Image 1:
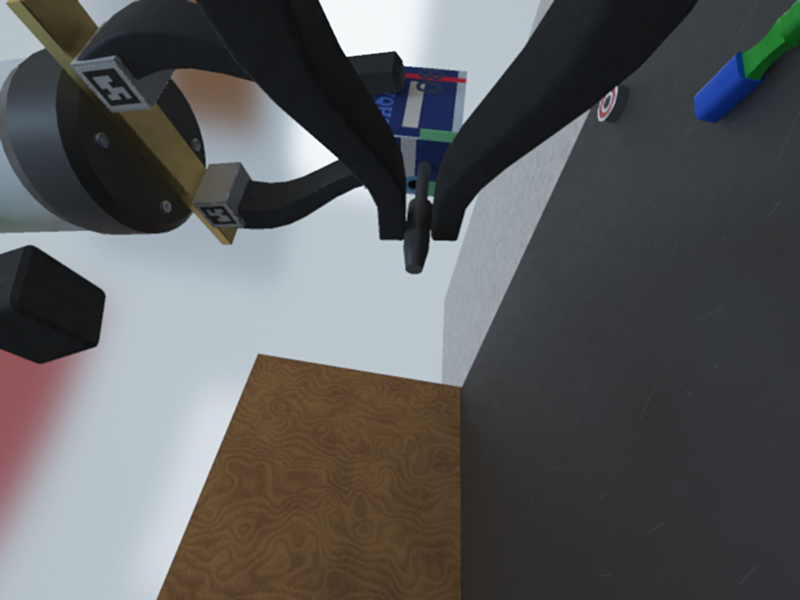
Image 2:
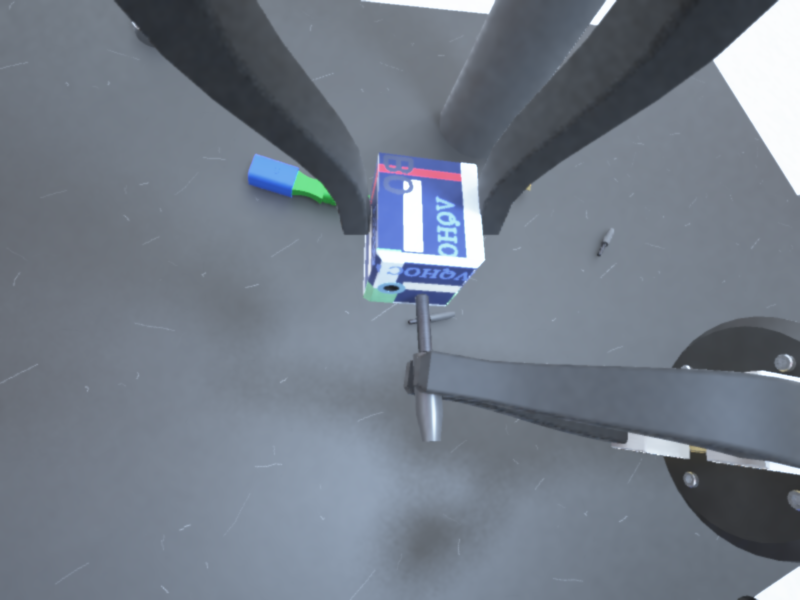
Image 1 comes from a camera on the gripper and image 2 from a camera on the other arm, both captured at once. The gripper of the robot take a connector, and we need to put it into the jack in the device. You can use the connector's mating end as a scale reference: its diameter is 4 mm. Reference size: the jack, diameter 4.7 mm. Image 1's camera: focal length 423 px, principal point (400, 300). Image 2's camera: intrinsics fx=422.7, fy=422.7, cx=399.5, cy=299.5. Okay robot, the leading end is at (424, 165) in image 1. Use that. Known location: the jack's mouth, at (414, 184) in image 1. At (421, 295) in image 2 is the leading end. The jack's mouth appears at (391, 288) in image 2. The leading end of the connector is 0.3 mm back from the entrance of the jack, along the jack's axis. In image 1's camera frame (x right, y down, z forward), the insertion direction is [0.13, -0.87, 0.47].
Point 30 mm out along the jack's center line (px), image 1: (402, 256)
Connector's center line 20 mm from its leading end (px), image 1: (419, 211)
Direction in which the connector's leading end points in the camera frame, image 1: [0.10, -0.85, 0.51]
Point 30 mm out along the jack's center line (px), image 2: (391, 393)
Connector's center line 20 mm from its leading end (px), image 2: (426, 361)
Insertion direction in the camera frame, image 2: [0.00, -0.93, 0.37]
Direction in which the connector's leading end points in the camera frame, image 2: [-0.04, -0.94, 0.33]
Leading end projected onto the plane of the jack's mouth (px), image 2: (421, 294)
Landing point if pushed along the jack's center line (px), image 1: (424, 164)
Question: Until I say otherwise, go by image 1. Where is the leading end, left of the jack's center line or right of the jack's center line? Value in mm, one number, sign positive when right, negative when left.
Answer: 2
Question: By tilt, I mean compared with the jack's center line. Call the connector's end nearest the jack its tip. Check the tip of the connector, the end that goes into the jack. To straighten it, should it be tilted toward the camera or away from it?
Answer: Toward the camera
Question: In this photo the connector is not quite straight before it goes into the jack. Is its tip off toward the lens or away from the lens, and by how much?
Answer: Away from the lens, 3°
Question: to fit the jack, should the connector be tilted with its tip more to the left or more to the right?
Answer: right
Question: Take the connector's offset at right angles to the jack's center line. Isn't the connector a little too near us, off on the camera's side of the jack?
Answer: Yes
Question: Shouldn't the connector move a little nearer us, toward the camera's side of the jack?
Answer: No
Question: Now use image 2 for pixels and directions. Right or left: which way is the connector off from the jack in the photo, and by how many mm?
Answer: Right, 9 mm
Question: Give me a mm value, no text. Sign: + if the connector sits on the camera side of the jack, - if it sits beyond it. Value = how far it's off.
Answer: -5
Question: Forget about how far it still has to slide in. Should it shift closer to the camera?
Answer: Yes
